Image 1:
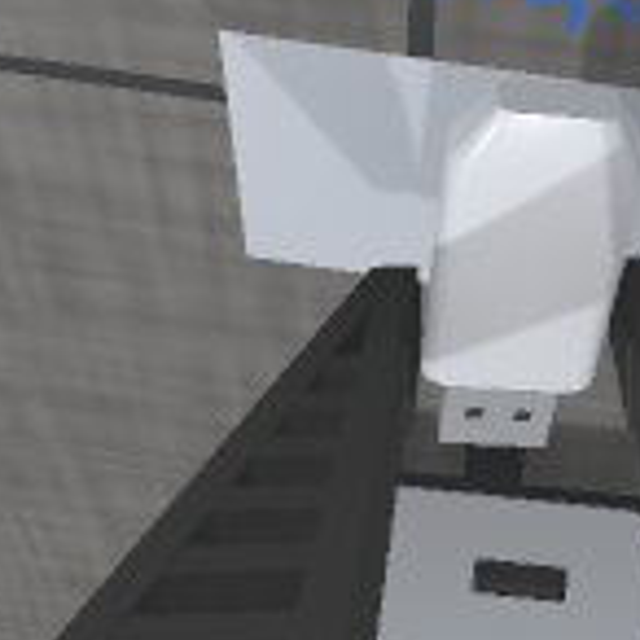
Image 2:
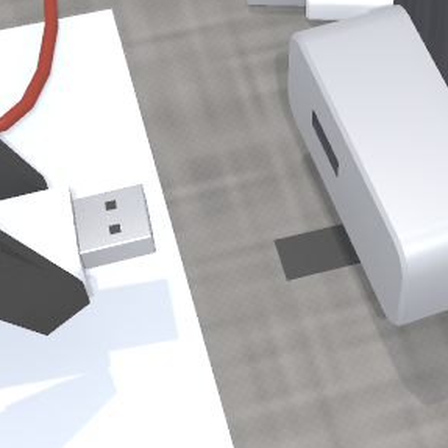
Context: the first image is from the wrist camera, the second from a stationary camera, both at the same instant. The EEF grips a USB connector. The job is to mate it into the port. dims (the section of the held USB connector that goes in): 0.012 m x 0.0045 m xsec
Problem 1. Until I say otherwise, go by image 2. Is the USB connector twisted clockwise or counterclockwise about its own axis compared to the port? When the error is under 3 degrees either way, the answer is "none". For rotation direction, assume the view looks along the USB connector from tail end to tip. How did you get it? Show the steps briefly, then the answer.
Across its tip, its midline runs from [144, 191] to [154, 244]
Matched to the port, that would run from [143, 188] to [155, 247]
So it's rolled about 9° counterclockwise
So: Counterclockwise
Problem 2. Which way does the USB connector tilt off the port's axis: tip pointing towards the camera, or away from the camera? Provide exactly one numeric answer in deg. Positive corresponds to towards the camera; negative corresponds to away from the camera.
+10
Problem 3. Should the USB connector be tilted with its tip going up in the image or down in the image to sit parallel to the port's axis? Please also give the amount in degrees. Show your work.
Tip at [149, 217]
20 mm back along its center line: [29, 246]
If it were straight, that would be at [31, 253]
The difference has a component of 7.2 px up in the image
At about 6.09 px/mm, that's 7.2 / 6.09 = 1.2 mm
Its tail end leans asin(1.2 / 20) = 3° that way, so its tip points down in the image
So: Up, 3 degrees
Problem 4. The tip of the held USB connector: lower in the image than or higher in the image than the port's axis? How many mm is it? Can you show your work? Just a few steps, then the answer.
Tip at [149, 217], port at [325, 143]
Gap along the axis ≈ 32.7 mm
Pushed straight in, it lands at [330, 162]
Its miss has a component of 20.0 px down in the image
Scale that way ≈ 5.77 px/mm
Offset = 20.0 / 5.77 = 3.5 mm
So: Lower, 3.5 mm
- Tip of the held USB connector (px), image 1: [491, 429]
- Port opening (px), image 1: [519, 580]
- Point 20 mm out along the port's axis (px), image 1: [517, 502]
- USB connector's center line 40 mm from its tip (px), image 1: [545, 167]
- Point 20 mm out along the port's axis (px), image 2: [215, 176]
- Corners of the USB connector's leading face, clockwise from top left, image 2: [141, 182], [146, 199], [156, 253], [151, 236]
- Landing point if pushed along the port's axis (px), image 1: [498, 564]
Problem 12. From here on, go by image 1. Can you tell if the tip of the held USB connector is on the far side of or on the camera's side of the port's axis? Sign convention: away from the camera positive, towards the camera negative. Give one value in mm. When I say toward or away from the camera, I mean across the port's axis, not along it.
+2.3
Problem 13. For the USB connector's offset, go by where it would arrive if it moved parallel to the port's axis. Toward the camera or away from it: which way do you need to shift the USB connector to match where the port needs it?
Toward
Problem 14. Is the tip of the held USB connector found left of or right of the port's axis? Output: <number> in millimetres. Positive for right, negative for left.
-2.6
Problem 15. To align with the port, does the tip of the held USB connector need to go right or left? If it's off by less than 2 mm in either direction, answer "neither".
Right
